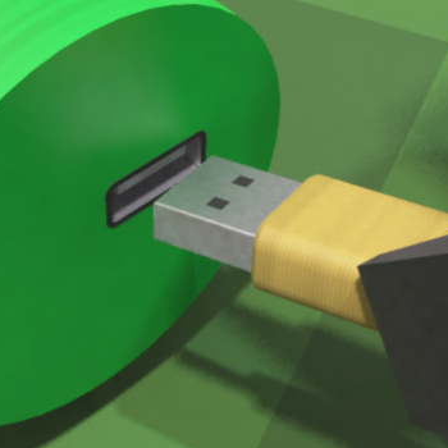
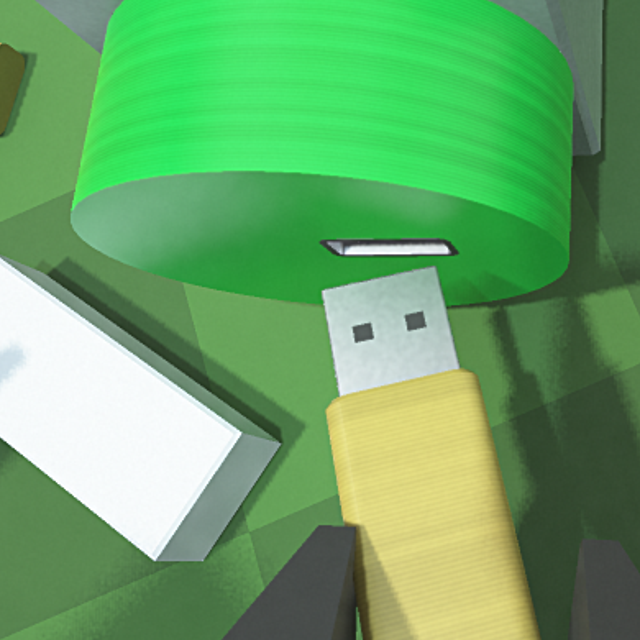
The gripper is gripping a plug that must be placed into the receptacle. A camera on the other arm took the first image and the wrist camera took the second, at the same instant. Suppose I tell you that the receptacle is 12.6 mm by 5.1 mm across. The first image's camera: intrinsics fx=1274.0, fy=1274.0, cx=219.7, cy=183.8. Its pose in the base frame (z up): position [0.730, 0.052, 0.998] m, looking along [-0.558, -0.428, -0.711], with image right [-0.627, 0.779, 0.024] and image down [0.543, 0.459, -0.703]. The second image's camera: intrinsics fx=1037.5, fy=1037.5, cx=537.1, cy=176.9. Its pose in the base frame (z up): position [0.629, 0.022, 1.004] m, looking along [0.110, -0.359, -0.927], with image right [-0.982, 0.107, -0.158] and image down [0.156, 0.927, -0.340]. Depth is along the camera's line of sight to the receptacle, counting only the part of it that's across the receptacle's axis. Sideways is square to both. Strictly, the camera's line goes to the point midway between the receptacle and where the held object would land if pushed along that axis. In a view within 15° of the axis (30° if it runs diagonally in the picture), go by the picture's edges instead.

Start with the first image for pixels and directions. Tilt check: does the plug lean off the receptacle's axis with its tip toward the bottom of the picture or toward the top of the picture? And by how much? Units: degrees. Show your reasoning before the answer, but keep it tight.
Tip at x=182, y=195
20 mm back along its center line: x=356, y=252
If it were straight, that would be at x=319, y=306
The difference has a component of 65.3 px toward the top of the picture
At about 10.21 px/mm, that's 65.3 / 10.21 = 6.4 mm
Its rear end leans asin(6.4 / 20) = 19° that way, so its tip points toward the bottom of the picture
Answer: 19 degrees down

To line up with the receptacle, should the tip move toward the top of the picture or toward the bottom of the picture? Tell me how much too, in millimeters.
0.3 mm down

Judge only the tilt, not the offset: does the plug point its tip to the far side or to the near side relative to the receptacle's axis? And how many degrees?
4 degrees to the near side

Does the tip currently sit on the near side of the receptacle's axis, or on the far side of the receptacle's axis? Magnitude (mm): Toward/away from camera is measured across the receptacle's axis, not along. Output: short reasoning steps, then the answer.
The first image: tip at x=182, y=195, receptacle at x=157, y=179
The second image: tip at x=381, y=285, receptacle at x=389, y=247
Let g be the gap along the axis, d the offset away from the first image's camera, and s the offset downward in the first image
s ≈ -0.3 mm
In the first image it looks 3.2 mm out along the axis: 0.84 g + 0.54 d = 3.2
In the second image it looks -0.6 mm across the axis (right is positive): 0.78 d - 0.63 s = -0.6
Solving: g = 4.5 mm, d = -1.0 mm
Answer: 1.0 mm to the near side

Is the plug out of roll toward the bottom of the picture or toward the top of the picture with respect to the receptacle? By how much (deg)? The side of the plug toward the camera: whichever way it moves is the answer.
13 degrees up

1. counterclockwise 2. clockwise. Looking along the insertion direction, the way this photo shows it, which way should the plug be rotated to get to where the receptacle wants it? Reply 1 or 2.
1

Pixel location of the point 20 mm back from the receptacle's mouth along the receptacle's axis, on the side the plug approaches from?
x=289, y=285

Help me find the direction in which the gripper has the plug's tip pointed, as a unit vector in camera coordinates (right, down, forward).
[-0.87, -0.28, 0.41]

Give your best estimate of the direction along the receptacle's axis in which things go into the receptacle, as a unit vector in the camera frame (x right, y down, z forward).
[-0.68, -0.53, 0.50]

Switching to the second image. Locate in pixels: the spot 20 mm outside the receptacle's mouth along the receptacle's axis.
x=373, y=439

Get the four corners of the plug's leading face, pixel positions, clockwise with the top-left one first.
x=320, y=288, x=436, y=263, x=438, y=281, x=326, y=306

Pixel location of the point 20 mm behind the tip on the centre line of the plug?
x=418, y=472

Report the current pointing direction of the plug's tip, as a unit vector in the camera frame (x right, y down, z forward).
[-0.25, -0.84, 0.48]

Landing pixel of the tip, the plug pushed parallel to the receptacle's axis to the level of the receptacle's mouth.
x=384, y=245

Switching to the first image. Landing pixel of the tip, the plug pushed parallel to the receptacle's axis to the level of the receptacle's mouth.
x=155, y=173

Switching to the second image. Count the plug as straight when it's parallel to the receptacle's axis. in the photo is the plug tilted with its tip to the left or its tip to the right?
left
